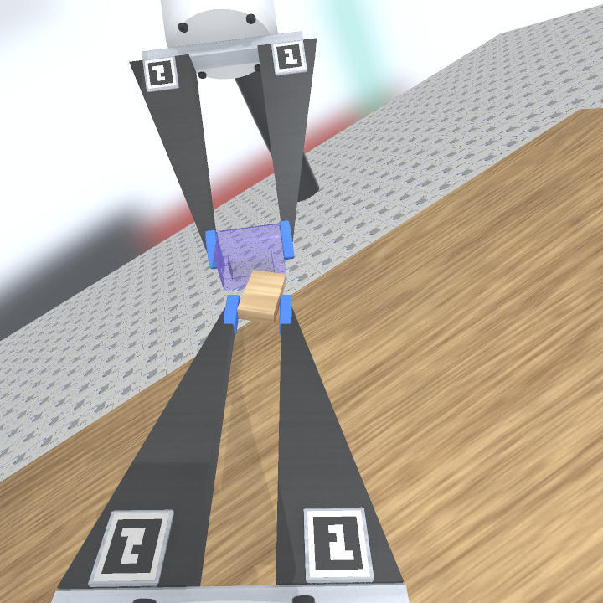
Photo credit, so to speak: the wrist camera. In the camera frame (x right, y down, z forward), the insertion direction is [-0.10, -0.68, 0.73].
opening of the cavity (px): (251, 269)
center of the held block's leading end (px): (269, 276)
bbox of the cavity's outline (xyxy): [227, 257, 275, 281]
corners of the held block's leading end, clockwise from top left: (252, 269), (285, 273), (285, 283), (253, 279)
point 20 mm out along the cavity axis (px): (252, 294)
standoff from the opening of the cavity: 4 mm
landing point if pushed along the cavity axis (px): (269, 271)

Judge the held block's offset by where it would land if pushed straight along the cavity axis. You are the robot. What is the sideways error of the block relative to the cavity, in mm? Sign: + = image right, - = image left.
+9 mm

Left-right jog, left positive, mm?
9 mm

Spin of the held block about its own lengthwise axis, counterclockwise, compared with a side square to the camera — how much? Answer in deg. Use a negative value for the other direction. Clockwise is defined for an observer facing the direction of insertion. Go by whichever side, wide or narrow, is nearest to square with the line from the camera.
16

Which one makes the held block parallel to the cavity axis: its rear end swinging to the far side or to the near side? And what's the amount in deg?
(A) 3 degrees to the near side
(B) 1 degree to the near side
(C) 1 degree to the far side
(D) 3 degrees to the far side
A

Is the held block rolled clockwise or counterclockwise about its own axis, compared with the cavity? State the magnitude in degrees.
6 degrees clockwise

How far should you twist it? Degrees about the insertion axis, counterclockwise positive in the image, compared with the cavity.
+6
